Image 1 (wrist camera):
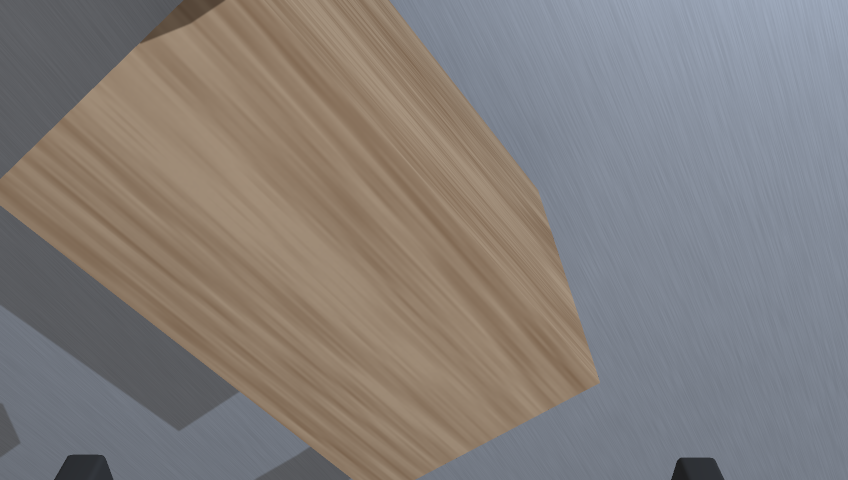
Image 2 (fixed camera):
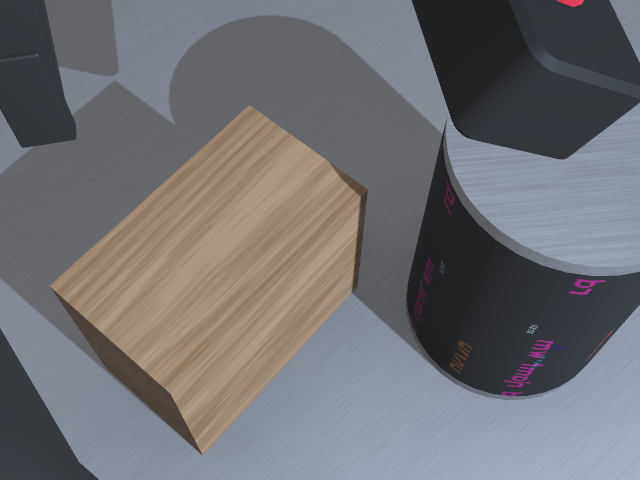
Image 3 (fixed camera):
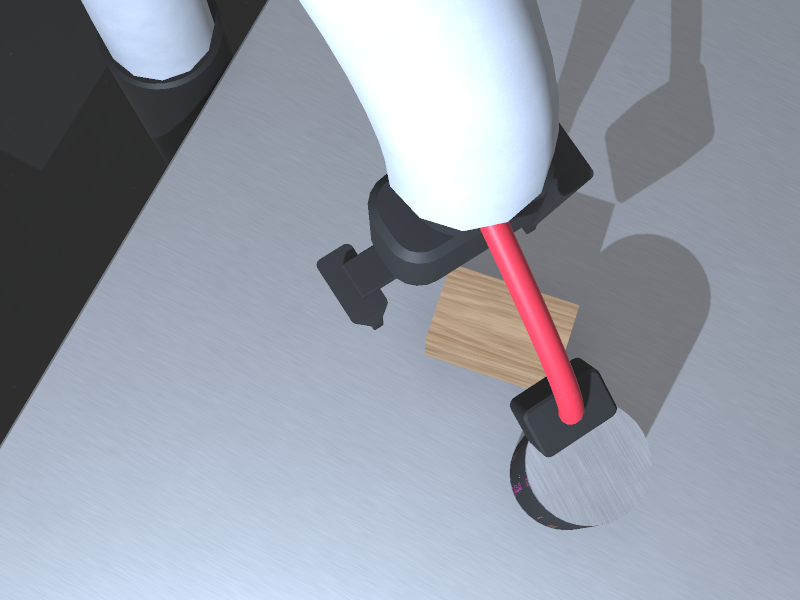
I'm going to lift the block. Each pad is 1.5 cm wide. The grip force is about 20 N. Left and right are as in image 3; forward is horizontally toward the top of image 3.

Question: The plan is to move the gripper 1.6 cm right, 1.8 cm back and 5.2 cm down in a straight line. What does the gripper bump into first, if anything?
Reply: The can
